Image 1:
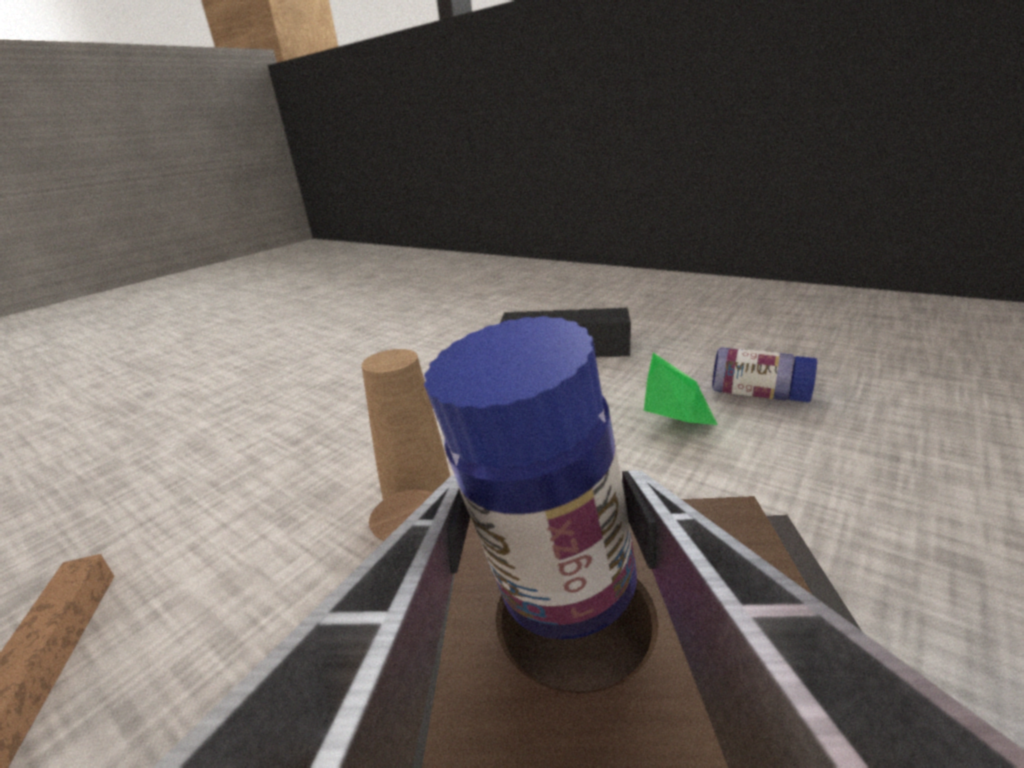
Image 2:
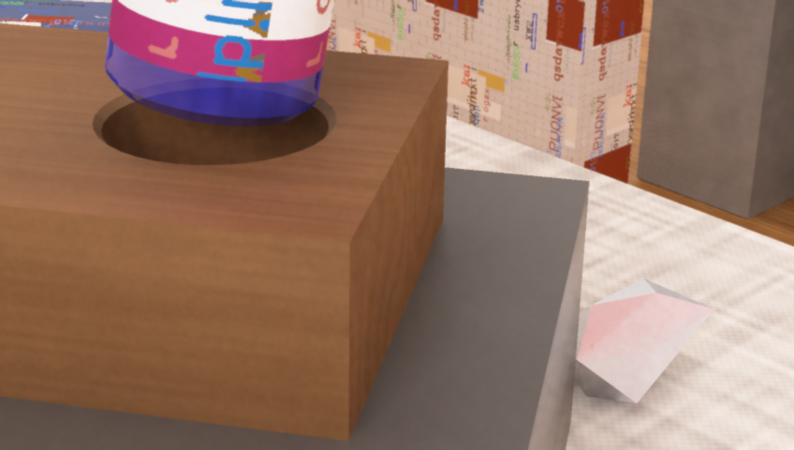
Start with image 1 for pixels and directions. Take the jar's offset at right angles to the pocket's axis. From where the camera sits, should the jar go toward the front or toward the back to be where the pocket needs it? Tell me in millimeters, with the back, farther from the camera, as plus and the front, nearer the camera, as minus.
-4 mm
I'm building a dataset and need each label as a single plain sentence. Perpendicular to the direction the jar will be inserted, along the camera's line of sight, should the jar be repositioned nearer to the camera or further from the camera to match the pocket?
It should be repositioned nearer to the camera.
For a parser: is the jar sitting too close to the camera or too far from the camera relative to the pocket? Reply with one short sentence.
It is too far from the camera.
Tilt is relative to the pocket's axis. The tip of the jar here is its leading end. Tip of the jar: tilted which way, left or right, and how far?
8.3° to the right
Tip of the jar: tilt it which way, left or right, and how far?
8.3° to the left
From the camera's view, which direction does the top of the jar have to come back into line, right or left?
Right
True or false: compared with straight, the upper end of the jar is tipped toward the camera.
True
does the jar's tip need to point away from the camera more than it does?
no
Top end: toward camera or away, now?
toward
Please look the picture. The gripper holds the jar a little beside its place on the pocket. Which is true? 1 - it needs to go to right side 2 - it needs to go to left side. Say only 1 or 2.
1
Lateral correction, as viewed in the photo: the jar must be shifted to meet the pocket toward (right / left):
Right
